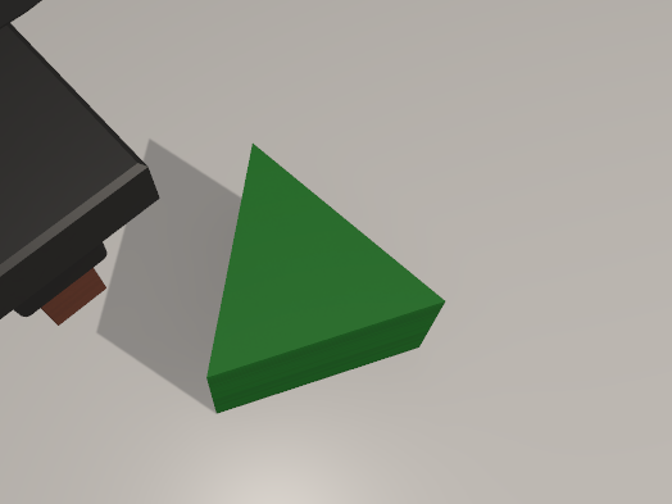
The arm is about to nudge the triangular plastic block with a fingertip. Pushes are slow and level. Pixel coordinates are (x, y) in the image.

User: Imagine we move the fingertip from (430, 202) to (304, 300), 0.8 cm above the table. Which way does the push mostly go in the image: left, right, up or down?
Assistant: left

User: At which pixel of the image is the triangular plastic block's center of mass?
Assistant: (298, 294)

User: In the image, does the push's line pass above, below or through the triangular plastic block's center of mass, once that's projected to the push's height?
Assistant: Through it

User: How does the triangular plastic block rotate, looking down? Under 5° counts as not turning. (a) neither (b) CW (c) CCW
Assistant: a
